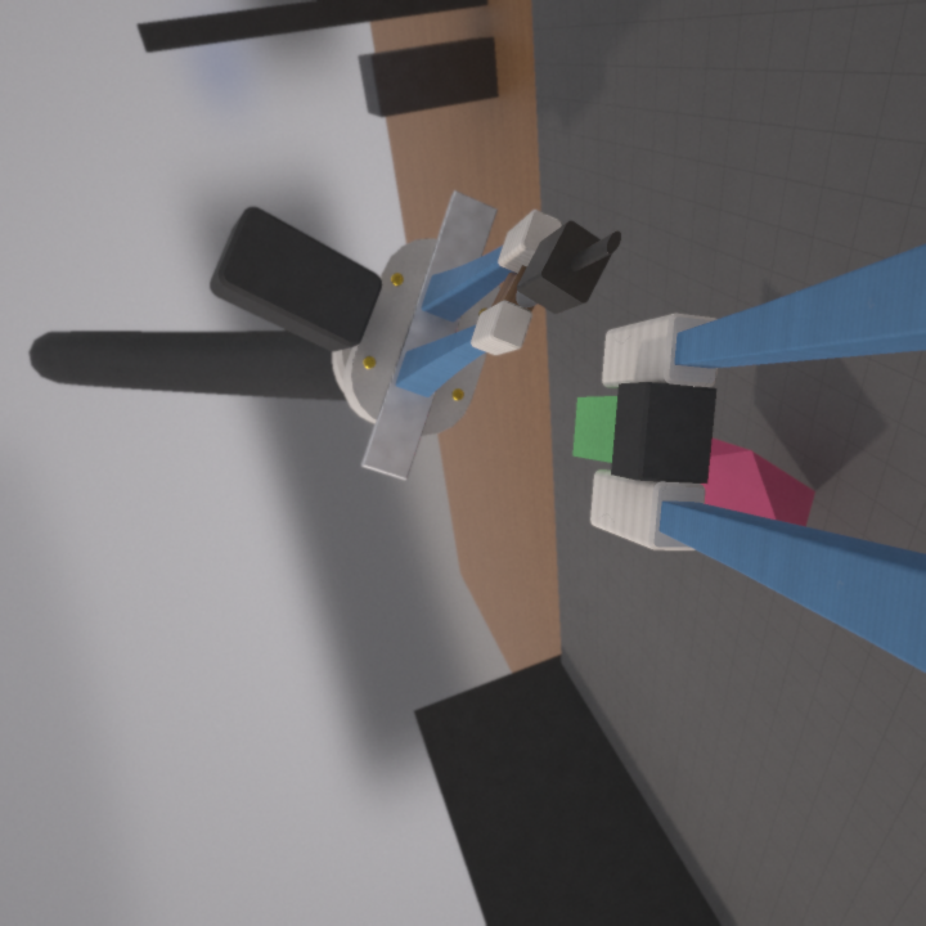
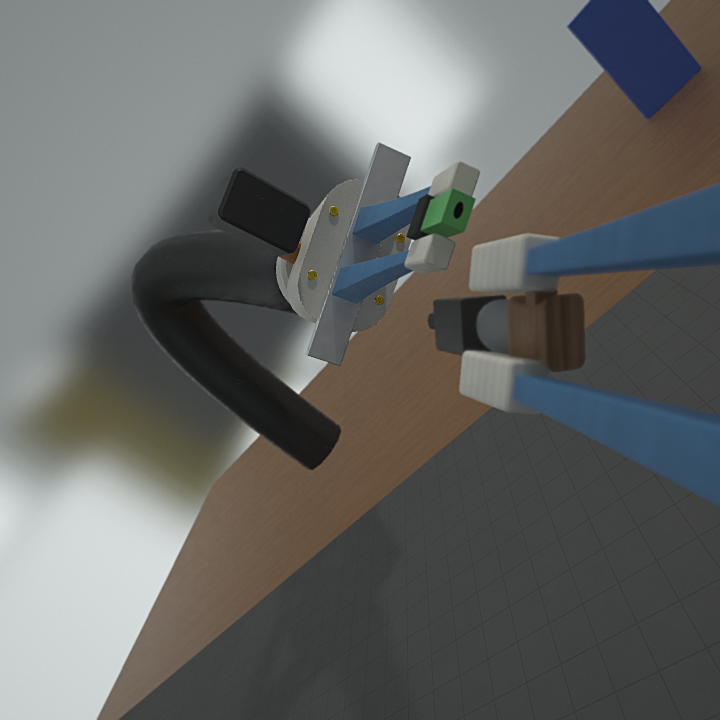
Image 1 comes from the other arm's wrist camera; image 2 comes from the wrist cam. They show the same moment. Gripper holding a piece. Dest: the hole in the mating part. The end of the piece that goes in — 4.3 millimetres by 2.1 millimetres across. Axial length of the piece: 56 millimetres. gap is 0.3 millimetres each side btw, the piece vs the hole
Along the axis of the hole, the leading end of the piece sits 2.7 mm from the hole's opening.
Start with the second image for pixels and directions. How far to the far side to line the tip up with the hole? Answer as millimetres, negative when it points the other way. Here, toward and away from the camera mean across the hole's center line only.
14.3

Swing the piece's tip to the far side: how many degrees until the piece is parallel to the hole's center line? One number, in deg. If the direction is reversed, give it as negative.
1

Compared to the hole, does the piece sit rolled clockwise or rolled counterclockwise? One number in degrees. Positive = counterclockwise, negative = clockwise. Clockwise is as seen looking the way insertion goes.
24

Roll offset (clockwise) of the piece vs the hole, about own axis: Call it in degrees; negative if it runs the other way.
-24

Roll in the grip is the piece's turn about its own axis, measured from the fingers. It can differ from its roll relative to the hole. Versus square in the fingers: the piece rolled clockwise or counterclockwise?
Counterclockwise
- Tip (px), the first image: (614, 242)
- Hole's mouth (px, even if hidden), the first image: (595, 428)
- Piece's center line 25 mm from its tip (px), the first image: (557, 272)
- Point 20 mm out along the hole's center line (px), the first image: (549, 425)
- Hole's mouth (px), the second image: (458, 210)
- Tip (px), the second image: (431, 321)
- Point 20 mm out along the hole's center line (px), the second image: (495, 194)
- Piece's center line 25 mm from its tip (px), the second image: (474, 324)
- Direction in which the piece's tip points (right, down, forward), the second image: [-0.25, -0.11, 0.96]
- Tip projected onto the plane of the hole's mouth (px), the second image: (427, 320)
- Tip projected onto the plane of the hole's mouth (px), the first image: (622, 238)
